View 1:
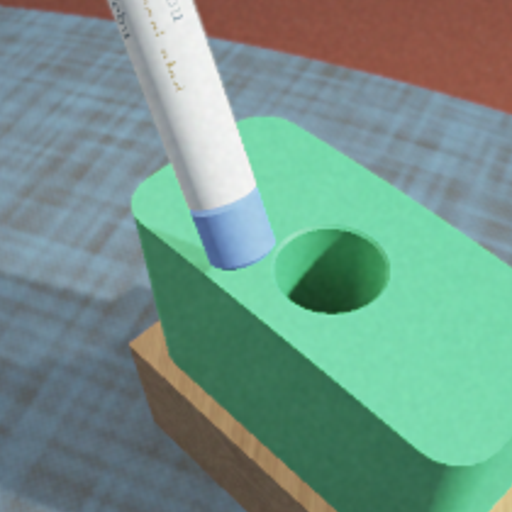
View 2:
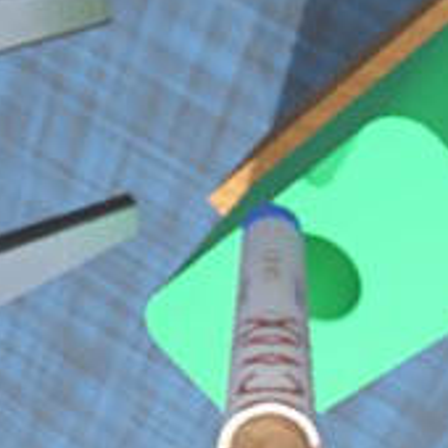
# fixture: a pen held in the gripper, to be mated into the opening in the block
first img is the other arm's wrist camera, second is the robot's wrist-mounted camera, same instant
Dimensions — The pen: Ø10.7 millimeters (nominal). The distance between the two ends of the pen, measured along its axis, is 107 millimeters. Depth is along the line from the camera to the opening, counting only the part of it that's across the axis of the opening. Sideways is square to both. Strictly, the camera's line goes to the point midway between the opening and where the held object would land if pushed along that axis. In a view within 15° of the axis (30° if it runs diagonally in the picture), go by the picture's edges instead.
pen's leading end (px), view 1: [244, 256]
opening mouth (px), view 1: [330, 267]
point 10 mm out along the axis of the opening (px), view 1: [332, 225]
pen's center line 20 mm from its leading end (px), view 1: [200, 137]
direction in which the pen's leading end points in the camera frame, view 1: [0.29, 0.76, 0.58]
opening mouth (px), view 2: [312, 277]
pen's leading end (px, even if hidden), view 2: [272, 231]
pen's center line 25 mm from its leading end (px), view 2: [271, 277]
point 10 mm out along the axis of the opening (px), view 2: [291, 309]
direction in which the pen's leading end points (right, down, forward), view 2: [-0.02, -0.18, 0.98]
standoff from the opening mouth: 7.4 mm
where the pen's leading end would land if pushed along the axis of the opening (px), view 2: [288, 210]
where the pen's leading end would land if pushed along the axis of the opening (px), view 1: [246, 286]
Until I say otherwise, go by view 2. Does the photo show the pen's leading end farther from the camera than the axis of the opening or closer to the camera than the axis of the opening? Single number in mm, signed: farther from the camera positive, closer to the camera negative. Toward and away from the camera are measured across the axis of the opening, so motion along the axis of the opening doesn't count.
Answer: -9.3
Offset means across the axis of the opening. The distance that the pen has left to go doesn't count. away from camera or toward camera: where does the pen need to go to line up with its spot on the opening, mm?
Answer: away from camera, 9.3 mm
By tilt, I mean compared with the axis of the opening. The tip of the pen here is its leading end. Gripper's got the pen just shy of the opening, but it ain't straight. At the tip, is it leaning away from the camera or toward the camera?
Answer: Away
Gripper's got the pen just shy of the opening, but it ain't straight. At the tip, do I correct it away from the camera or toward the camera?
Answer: Toward
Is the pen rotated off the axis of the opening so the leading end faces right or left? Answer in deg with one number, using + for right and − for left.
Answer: -11
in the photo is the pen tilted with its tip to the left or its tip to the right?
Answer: left
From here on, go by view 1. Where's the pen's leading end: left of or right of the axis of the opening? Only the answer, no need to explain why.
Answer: left
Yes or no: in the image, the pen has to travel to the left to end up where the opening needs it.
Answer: No
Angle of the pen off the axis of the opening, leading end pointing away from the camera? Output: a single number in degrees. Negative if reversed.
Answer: -25
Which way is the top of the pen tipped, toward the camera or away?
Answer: away
